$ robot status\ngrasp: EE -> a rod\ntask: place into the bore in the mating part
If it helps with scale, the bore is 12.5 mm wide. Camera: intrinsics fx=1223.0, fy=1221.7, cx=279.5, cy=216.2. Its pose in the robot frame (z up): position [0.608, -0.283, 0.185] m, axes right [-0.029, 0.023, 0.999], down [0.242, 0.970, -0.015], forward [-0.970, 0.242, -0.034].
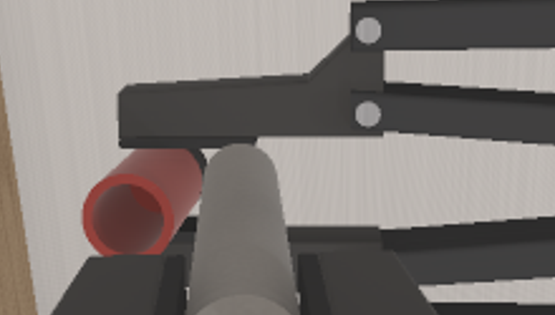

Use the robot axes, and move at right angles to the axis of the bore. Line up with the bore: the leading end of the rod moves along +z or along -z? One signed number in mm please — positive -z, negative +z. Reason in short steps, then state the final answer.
Move right ≈ -19.9 mm, along [0.07, 0.02, 1.00]
Move down in the image ≈ 8.2 mm, along [0.00, 1.00, -0.02]
z: -19.9 × 1.0 + 8.2 × -0.02 = -20.1 mm
Answer: 20.1
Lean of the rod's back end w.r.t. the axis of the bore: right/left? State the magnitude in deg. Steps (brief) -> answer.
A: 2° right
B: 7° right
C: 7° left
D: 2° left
Tip at (240,179)
50 mm back along its center line: (241,260)
If it were straight, that would be at (189,265)
The difference has a component of 51.8 px right
At about 7.98 px/mm, that's 51.8 / 7.98 = 6.5 mm
Its back end leans asin(6.5 / 50) = 7° that way, so its tip points left
Answer: B
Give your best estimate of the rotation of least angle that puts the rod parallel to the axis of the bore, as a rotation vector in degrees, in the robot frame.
[0, 7, 1]
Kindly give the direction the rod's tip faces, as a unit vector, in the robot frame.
[-1.00, 0.01, -0.06]
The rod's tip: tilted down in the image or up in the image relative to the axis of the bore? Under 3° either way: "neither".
neither
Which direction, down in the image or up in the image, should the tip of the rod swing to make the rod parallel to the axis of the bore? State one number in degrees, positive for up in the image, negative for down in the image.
1
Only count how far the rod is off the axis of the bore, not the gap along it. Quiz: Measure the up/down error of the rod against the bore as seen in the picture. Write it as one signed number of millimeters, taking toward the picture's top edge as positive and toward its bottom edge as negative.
+8.2 mm
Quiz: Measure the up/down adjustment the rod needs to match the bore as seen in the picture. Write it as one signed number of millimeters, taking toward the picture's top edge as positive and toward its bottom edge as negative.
-8.2 mm
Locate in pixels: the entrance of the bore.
(127,219)
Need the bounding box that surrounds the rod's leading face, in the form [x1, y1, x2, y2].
[203, 143, 277, 215]
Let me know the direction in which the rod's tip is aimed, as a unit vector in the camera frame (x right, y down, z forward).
[-0.03, -0.23, 0.97]
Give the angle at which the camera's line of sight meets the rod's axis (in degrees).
12
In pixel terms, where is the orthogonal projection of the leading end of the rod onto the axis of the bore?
(122,225)
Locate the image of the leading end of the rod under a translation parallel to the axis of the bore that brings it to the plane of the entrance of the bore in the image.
(243,174)
